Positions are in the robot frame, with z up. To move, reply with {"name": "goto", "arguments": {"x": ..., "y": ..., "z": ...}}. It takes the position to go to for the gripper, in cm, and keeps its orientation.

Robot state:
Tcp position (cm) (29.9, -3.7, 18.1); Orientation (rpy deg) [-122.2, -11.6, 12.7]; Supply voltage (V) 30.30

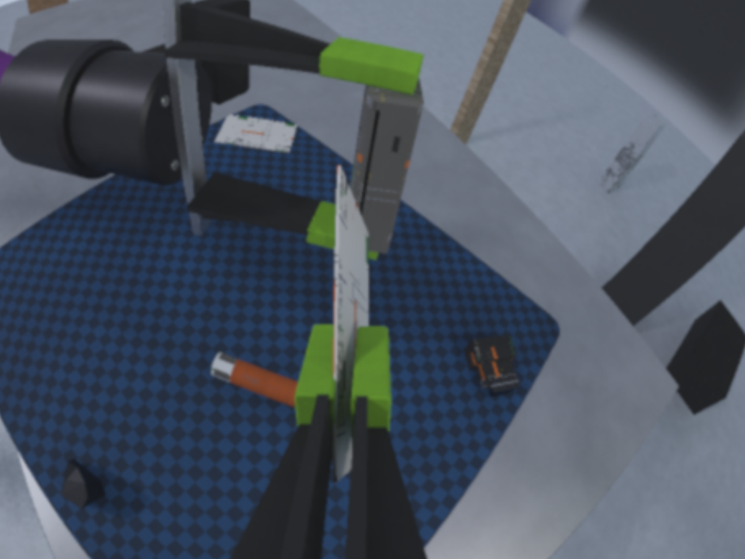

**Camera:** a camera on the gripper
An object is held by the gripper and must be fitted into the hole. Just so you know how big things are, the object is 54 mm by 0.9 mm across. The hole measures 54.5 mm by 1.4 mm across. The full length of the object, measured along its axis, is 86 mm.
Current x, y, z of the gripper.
(29.9, -3.7, 18.1)

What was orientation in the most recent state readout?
[-122.2, -11.6, 12.7]
